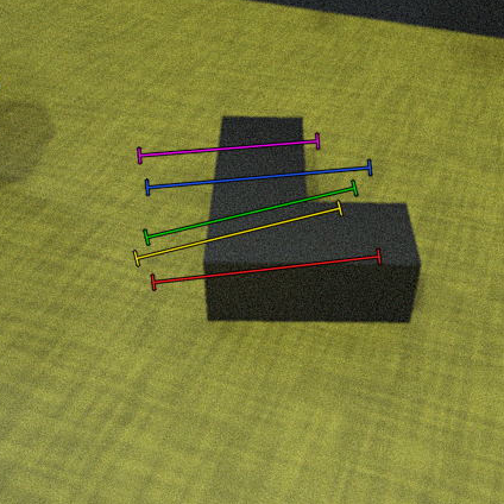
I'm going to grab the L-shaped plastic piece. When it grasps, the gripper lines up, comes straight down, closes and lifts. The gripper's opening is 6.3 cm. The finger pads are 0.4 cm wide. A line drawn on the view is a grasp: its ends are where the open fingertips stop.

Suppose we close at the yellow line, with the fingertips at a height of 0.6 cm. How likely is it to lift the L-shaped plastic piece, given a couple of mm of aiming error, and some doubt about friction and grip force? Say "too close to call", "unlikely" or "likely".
likely
